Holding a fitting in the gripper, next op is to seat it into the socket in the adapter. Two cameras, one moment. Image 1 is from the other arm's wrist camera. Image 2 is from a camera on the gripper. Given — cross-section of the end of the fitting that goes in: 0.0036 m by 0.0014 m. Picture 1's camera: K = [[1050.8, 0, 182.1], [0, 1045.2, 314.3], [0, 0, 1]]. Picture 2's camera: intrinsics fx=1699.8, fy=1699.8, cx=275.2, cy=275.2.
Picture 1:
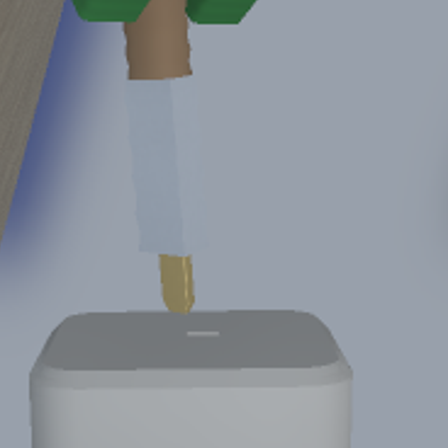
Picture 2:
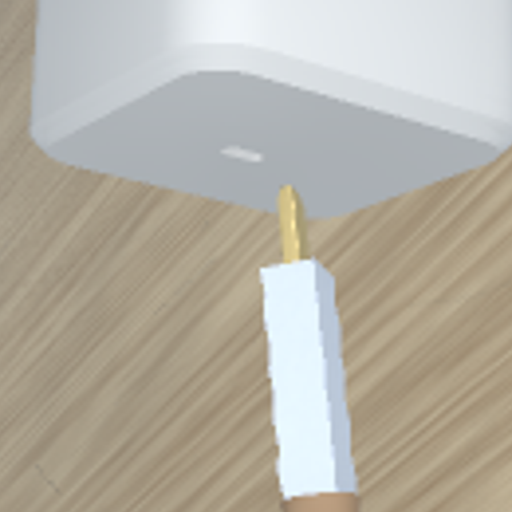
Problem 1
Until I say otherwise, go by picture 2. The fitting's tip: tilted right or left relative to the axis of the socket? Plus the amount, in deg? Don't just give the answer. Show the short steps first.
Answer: Tip at [289, 190]
20 mm back along its center line: [313, 426]
If it were straight, that would be at [284, 430]
The difference has a component of 28.6 px right
At about 12.61 px/mm, that's 28.6 / 12.61 = 2.3 mm
Its tail end leans asin(2.3 / 20) = 7° that way, so its tip points left
Answer: 7 degrees left

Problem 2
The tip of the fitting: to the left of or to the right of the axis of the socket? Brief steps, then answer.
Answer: Tip at [289, 190], socket at [244, 154]
Gap along the axis ≈ 3.3 mm
Pushed straight in, it lands at [290, 152]
Its miss has a component of 45.8 px right
Scale that way ≈ 12.01 px/mm
Offset = 45.8 / 12.01 = 3.8 mm
Answer: Right

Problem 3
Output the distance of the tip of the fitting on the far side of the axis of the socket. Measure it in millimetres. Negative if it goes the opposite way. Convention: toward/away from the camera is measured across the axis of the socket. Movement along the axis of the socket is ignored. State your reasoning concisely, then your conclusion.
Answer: Picture 2: tip at [289, 190], socket at [244, 154]
Picture 1: tip at [179, 311], socket at [203, 333]
Let g be the gap along the axis, d the offset away from picture 2's camera, and s the offset to the right in picture 2
s ≈ 3.8 mm
In picture 2 it looks 2.8 mm out along the axis: 0.95 g + 0.32 d = 2.8
In picture 1 it looks -2.7 mm across the axis (right is positive): -0.59 d - 0.81 s = -2.7
Solving: g = 3.2 mm, d = -0.6 mm
Answer: -0.6

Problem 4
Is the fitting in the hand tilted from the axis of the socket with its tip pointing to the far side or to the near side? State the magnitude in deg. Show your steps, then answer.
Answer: Tip at [289, 190]
20 mm back along its center line: [313, 426]
If it were straight, that would be at [284, 430]
The difference has a component of 2.1 px to the near side
At about 2.15 px/mm, that's 2.1 / 2.15 = 1.0 mm
Its tail end leans asin(1.0 / 20) = 3° that way, so its tip points to the far side
Answer: 3 degrees to the far side
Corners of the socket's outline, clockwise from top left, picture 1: [185, 331], [221, 331], [221, 335], [185, 335]
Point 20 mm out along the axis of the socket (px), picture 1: [201, 158]
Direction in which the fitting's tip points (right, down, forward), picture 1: [0.08, 0.94, 0.32]
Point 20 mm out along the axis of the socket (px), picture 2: [237, 390]
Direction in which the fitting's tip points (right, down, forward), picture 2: [-0.09, -0.95, 0.30]
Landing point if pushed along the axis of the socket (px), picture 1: [179, 339]
